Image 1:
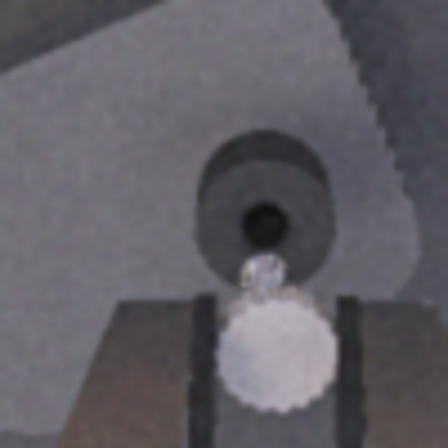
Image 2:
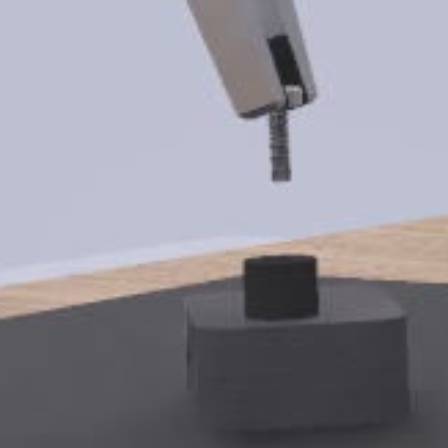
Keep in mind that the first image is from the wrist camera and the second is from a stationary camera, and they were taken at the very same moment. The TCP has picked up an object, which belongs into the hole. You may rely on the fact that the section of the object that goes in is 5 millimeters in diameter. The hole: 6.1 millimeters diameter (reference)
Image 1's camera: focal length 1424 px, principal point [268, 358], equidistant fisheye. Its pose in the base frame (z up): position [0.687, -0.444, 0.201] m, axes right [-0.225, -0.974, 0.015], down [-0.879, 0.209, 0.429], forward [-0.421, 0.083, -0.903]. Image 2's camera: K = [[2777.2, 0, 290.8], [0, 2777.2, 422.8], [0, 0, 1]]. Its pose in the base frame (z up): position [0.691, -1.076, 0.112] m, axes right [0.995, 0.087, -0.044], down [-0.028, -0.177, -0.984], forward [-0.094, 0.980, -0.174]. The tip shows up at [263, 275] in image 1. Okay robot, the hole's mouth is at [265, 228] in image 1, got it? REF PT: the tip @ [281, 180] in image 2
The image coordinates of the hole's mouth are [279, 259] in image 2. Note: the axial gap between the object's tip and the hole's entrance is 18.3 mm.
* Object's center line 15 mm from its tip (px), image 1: [273, 330]
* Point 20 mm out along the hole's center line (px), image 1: [267, 291]
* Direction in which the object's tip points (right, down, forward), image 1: [-0.07, -0.43, 0.90]
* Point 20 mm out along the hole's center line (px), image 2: [275, 173]
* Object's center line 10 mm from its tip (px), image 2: [279, 137]
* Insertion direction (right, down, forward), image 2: [0.04, 0.98, 0.17]
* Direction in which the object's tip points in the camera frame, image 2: [0.06, 0.97, 0.22]
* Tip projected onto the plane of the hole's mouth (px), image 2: [285, 258]
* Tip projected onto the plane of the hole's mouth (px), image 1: [262, 219]
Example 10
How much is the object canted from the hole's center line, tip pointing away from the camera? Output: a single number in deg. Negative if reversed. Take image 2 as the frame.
+2.8
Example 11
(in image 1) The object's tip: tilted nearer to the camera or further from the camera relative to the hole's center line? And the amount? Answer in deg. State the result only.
Further, 0.1°
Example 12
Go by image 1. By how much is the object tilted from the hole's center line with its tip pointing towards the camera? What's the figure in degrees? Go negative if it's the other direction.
-0.1
